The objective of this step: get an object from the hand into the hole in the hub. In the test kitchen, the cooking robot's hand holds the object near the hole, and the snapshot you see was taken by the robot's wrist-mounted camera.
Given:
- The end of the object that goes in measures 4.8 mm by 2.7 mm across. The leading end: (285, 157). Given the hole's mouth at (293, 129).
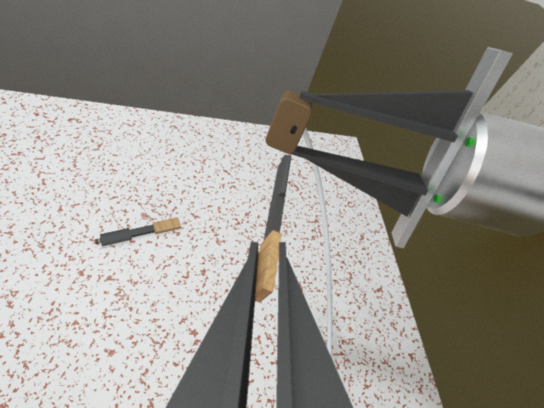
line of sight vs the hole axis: 19 deg
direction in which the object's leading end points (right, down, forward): [0.14, -0.73, 0.66]
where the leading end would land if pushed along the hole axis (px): (286, 148)
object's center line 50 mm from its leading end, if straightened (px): (275, 208)
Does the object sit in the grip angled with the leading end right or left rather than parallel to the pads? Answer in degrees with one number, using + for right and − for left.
7
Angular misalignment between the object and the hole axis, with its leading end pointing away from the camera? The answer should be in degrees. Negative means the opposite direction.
-17
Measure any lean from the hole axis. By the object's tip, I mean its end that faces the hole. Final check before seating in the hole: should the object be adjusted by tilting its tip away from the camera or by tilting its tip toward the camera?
It should be adjusted by tilting its tip 17° away from the camera.
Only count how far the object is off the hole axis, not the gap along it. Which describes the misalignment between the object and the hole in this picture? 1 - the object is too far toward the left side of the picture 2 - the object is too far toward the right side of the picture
1
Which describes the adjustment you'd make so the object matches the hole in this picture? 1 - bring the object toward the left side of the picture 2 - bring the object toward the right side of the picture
2
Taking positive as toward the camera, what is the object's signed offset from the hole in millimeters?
-11.0 mm
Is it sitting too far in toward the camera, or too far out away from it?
Too far out away from it
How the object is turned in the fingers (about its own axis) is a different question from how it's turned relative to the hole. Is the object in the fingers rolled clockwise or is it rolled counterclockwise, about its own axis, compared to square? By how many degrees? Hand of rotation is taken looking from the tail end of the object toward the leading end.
clockwise, 28 deg
